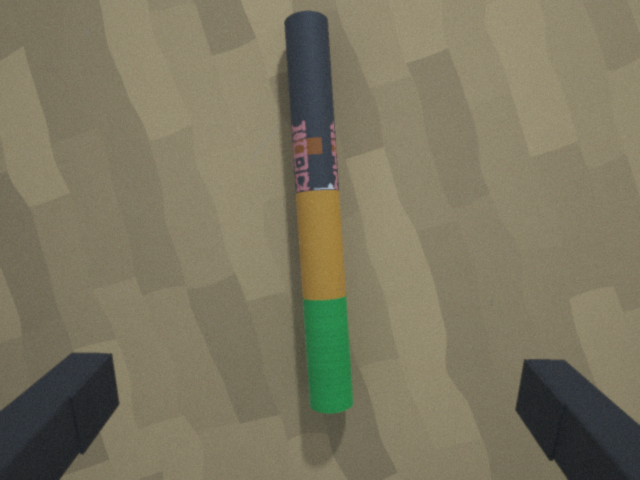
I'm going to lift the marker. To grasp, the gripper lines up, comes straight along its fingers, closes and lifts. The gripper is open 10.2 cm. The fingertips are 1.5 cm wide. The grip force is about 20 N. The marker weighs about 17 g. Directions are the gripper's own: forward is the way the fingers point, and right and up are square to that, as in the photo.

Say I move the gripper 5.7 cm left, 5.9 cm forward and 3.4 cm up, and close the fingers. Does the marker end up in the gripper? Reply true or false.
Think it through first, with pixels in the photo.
Open fingertips: [30, 201] and [304, 205]
Their height above the table: 0.6 cm
Way in: a finger hits the marker at [320, 233].
Answer: false

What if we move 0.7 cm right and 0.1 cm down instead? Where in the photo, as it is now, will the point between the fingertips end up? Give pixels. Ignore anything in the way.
[344, 385]

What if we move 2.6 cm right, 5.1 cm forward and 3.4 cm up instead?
[394, 210]
